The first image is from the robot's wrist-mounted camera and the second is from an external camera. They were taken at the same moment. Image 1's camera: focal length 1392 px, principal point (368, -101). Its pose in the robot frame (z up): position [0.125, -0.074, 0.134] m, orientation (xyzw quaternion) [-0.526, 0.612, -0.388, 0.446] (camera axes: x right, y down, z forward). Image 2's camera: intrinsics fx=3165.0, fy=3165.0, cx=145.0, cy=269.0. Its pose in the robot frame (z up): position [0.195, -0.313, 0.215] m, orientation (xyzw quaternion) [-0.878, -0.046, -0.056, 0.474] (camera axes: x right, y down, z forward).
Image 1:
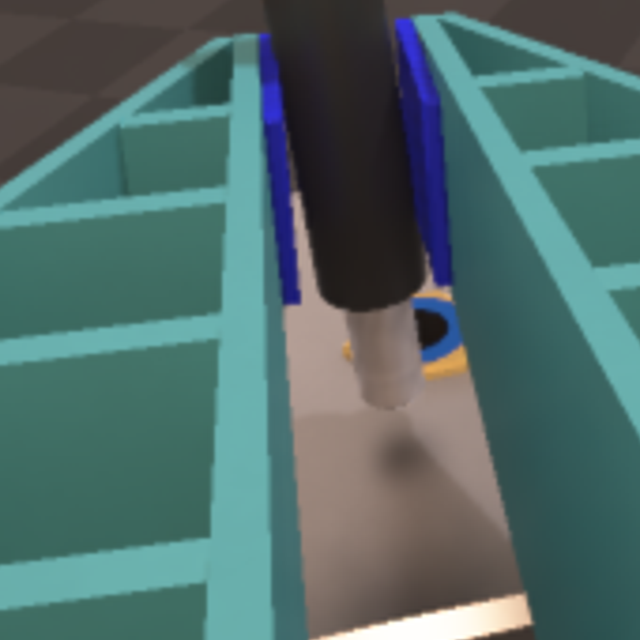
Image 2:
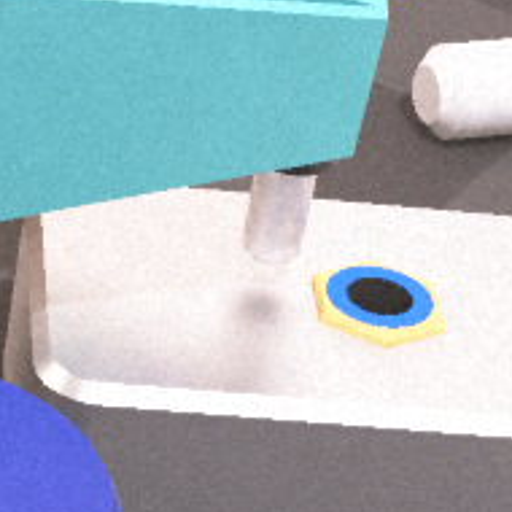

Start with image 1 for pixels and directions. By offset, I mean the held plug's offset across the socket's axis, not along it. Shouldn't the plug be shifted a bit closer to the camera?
No
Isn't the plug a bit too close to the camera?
Yes
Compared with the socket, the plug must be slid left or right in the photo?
Right
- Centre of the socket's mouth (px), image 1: (414, 330)
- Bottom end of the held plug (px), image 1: (393, 394)
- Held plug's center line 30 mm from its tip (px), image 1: (334, 60)
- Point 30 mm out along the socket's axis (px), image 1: (368, 20)
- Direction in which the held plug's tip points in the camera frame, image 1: [0.15, 0.94, 0.30]
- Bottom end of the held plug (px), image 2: (269, 253)
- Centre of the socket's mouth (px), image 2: (379, 296)
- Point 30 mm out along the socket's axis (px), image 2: (443, 8)
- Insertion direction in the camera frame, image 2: [-0.14, 0.83, 0.54]
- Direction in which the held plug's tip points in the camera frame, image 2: [-0.14, 0.84, 0.53]
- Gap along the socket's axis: 1.5 mm
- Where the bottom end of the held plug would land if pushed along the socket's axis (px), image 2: (267, 267)
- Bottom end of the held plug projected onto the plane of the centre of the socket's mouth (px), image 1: (395, 409)
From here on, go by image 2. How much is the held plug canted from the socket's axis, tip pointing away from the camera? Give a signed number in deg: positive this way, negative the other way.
-1
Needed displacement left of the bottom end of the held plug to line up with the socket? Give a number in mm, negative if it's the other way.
-10.5
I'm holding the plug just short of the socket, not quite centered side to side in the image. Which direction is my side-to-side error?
Leftward.
